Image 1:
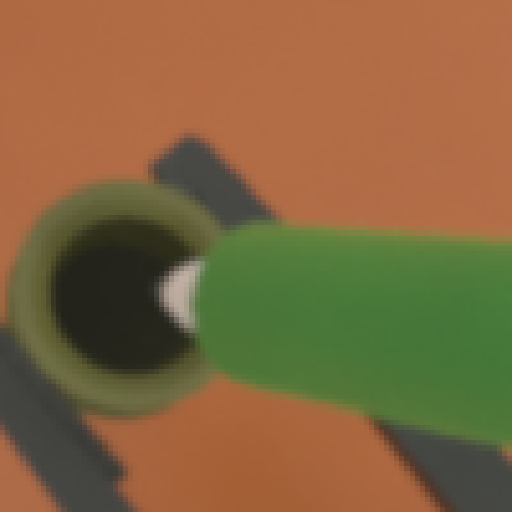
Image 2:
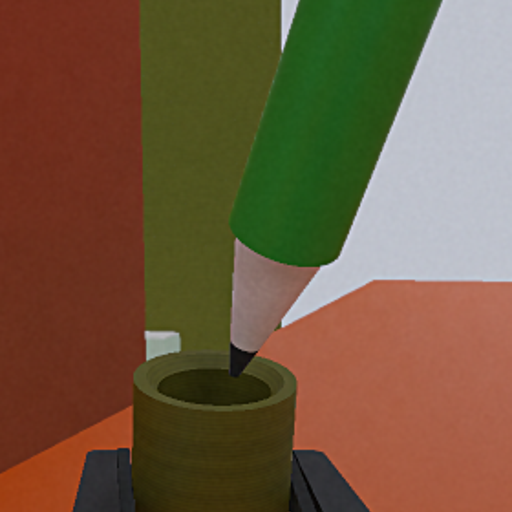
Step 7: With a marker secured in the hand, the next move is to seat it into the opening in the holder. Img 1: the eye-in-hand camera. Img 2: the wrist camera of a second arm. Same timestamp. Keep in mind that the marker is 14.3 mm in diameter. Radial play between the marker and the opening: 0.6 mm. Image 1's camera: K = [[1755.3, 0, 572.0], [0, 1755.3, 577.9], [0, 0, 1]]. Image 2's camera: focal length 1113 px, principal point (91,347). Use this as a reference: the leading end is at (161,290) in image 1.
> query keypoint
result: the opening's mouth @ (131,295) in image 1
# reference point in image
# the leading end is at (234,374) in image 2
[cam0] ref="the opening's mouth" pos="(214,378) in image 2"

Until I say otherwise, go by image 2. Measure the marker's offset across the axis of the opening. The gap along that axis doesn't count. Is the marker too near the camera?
Yes

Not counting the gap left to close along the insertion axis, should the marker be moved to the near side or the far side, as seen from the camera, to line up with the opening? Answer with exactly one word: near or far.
far

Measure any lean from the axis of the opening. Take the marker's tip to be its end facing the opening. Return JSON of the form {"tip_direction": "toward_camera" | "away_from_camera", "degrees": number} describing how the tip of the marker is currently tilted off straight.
{"tip_direction": "away_from_camera", "degrees": 16}

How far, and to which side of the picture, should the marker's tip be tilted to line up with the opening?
14° to the right
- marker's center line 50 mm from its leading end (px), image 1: (433,331)
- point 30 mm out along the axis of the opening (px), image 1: (148,277)
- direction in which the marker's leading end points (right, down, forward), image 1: [-0.59, -0.19, 0.79]
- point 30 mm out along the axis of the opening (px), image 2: (223,159)
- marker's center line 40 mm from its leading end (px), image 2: (331,106)
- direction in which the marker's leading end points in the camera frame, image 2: [-0.20, 0.77, 0.60]
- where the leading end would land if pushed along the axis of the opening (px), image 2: (233,382)
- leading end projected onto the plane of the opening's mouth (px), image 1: (160,291)
